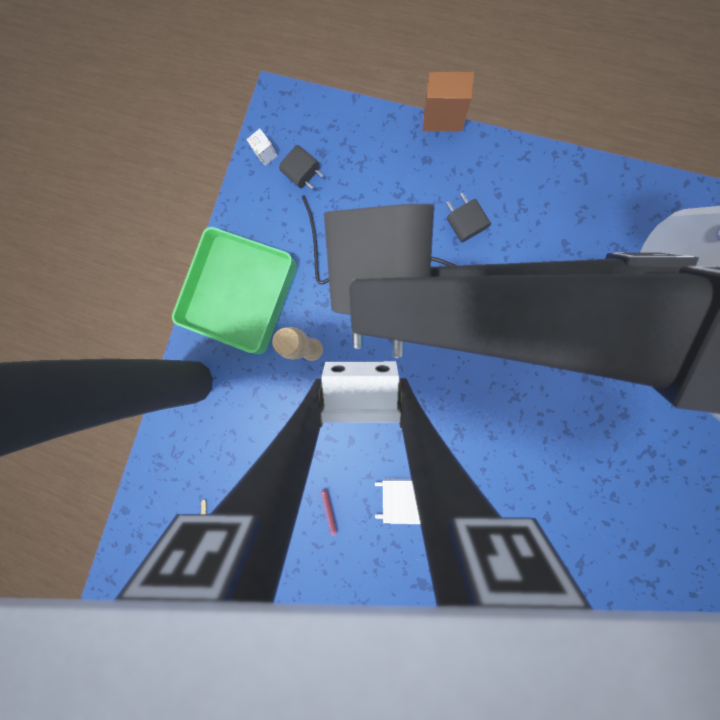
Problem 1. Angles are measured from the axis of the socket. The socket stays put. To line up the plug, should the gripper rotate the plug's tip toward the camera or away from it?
Rotate the tip 5° away from the camera.
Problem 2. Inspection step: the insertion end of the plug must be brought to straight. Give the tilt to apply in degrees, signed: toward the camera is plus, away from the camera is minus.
-5°
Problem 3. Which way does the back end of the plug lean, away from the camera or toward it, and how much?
Away from the camera, 5 degrees.
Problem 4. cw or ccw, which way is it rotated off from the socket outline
cw
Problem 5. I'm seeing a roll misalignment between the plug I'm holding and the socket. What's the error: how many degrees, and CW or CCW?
34° CW
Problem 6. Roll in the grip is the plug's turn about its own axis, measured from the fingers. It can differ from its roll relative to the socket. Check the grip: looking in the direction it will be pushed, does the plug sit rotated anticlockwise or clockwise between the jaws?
It sits rotated clockwise between the jaws.
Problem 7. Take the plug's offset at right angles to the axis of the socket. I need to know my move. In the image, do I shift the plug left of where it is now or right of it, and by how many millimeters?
Left of it, 7.0 mm
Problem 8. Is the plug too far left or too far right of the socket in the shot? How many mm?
Right, 7.0 mm
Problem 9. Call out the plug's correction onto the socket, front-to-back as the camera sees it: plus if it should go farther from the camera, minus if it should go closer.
+3.3 mm
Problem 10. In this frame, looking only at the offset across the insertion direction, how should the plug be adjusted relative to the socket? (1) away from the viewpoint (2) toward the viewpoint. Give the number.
1
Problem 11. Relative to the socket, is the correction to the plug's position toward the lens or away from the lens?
Away from the lens
